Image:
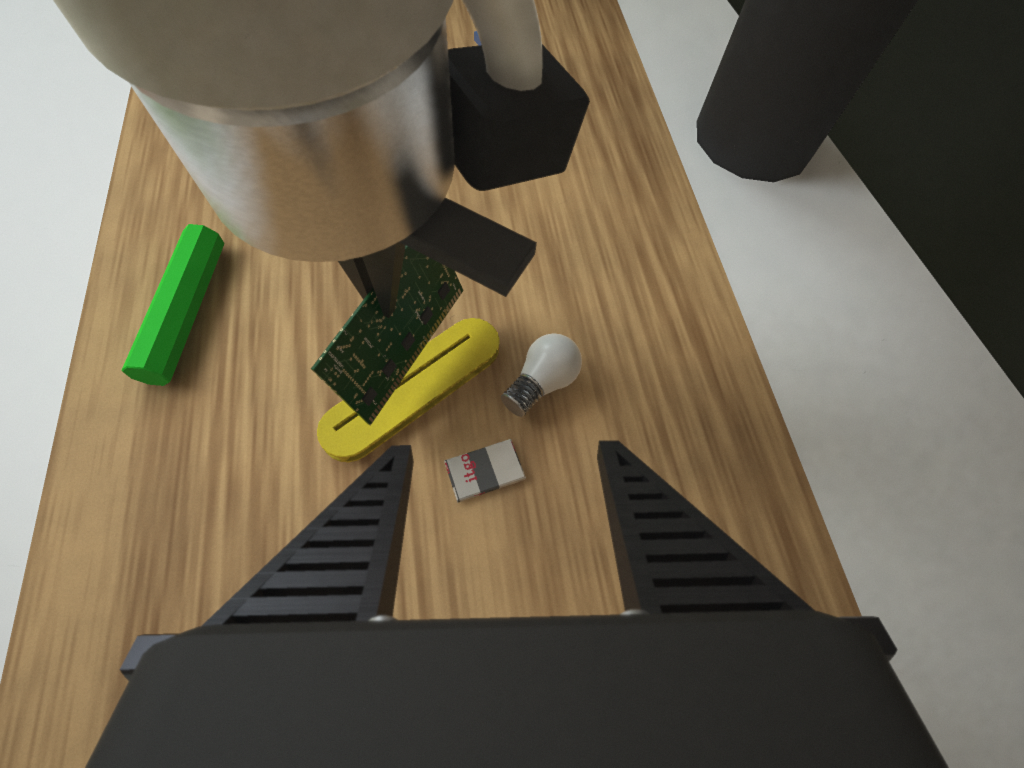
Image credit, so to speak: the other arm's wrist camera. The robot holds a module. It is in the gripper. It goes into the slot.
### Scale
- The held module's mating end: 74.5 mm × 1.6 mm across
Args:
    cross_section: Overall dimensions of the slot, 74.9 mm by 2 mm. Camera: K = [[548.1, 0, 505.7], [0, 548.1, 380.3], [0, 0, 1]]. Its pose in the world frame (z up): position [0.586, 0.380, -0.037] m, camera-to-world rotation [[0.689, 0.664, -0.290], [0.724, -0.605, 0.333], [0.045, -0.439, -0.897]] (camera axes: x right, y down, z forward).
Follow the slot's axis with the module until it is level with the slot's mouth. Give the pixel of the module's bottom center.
(421, 369)

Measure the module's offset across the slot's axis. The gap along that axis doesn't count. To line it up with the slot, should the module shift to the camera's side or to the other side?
the camera's side

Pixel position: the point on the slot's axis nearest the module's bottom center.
(401, 365)

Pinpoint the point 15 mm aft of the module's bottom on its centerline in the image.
(405, 335)

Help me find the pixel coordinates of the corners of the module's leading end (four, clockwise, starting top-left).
(459, 292), (462, 293), (372, 422), (370, 421)

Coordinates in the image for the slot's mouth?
(405, 380)

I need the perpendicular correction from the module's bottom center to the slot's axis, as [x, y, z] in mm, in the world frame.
[-0.5, -8.9, 0.0]

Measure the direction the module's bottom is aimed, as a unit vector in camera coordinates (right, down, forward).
[0.22, 0.49, 0.85]

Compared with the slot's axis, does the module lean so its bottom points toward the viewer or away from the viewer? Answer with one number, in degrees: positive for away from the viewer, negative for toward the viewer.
-8

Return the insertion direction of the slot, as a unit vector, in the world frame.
[0.00, 0.00, -1.00]

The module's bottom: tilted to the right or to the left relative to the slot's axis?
right

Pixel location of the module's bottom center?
(418, 354)

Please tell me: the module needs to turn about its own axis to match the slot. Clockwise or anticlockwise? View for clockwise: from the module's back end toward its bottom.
clockwise

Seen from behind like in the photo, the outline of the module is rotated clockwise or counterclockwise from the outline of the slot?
counterclockwise
